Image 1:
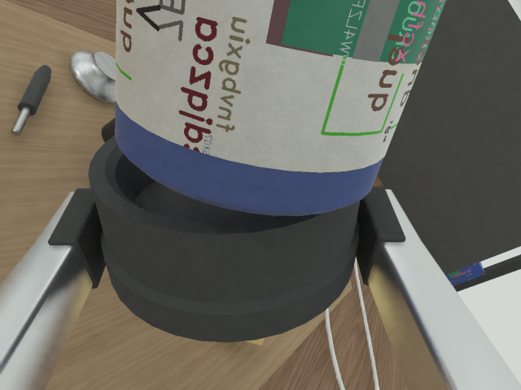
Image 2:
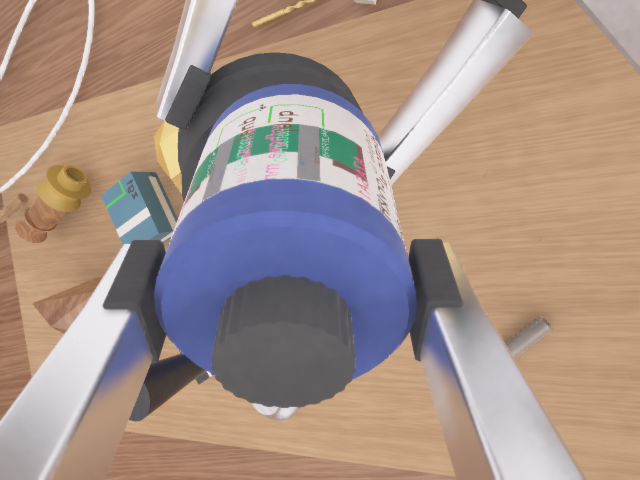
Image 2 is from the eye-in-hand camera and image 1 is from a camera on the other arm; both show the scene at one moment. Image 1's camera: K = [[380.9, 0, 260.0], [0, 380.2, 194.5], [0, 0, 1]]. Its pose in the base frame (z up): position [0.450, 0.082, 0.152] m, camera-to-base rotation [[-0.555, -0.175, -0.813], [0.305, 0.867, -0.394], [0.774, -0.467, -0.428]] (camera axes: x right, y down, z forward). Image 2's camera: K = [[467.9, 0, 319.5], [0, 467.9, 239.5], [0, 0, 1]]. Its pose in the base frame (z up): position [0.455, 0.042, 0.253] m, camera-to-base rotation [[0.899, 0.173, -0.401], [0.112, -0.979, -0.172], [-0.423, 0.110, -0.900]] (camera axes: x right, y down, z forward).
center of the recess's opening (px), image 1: (229, 151)
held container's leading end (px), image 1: (248, 150)
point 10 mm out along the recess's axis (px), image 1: (228, 115)
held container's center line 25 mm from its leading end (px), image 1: (271, 35)
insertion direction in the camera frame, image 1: [-0.01, 0.84, 0.54]
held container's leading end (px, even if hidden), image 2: (294, 168)
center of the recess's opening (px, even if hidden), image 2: (285, 189)
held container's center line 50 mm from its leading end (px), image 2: (289, 274)
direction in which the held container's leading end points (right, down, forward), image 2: [-0.01, -0.64, 0.77]
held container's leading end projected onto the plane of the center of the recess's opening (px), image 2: (291, 157)
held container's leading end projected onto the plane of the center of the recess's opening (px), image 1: (248, 174)

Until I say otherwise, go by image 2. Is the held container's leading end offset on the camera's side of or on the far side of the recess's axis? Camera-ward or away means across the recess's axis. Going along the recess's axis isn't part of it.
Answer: camera's side

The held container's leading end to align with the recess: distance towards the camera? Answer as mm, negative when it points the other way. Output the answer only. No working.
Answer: -12.3

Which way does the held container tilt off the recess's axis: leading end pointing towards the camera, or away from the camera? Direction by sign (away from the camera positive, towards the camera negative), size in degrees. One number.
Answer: 6

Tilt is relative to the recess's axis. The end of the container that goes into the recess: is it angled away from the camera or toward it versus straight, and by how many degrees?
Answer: Away from the camera, 6°

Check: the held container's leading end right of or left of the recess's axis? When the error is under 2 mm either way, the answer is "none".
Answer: right
